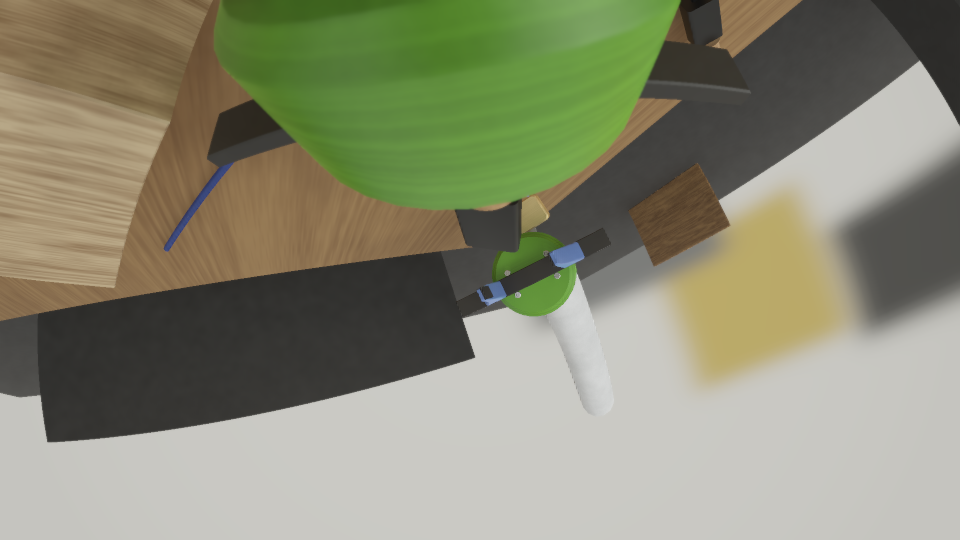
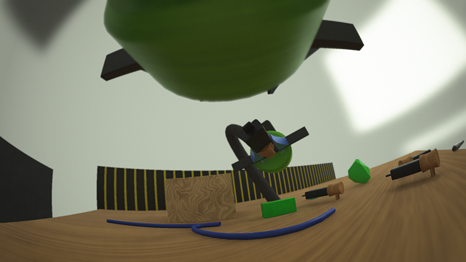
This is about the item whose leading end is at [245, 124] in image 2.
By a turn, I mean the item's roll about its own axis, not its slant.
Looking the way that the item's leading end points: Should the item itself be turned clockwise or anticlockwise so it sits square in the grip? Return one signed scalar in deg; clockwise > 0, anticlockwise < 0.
-15.5
